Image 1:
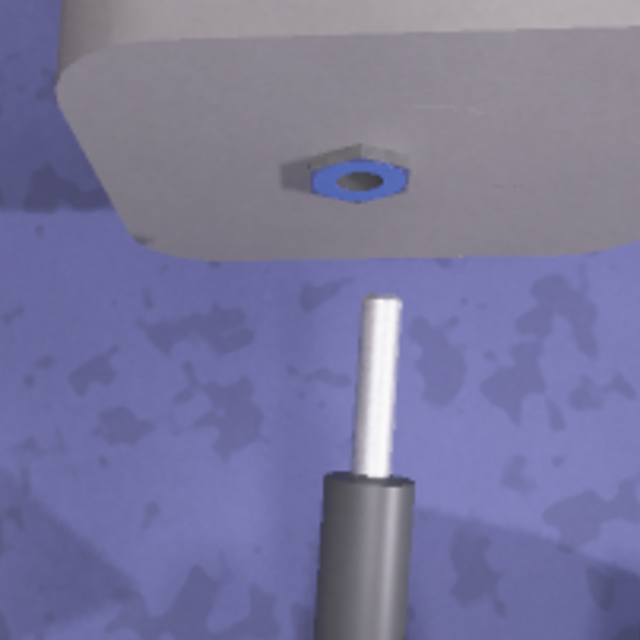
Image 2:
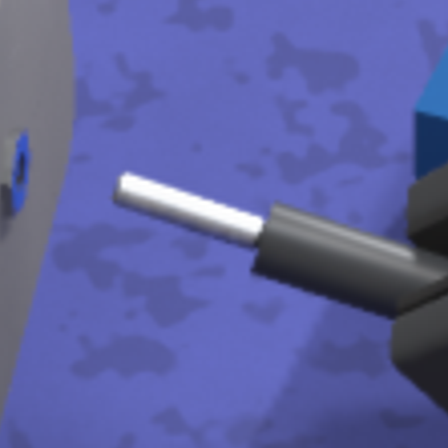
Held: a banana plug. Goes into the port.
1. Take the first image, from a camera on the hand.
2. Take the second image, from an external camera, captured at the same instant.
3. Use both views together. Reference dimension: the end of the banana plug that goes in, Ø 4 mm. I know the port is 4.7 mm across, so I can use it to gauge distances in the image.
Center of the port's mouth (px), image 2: (20,172)
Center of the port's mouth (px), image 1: (359,181)
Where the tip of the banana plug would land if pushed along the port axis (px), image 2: (26,180)
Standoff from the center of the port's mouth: 10.4 mm
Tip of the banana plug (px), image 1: (382,294)
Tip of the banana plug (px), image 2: (114,187)

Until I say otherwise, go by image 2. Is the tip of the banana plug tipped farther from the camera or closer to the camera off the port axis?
Closer

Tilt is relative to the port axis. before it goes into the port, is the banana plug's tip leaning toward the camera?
yes
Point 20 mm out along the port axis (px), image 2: (191,186)
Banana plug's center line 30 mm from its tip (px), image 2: (360,269)
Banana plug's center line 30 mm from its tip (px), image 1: (361,601)

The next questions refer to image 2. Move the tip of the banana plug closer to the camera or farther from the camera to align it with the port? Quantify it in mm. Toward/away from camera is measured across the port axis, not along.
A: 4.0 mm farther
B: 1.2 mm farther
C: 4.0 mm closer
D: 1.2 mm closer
C
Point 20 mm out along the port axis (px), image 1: (364,382)
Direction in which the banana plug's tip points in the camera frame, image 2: [-0.95, -0.32, -0.01]

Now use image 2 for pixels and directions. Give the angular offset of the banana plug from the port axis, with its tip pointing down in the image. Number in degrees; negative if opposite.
-14
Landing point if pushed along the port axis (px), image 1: (379,195)
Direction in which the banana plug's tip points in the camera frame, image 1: [0.07, -1.00, 0.01]
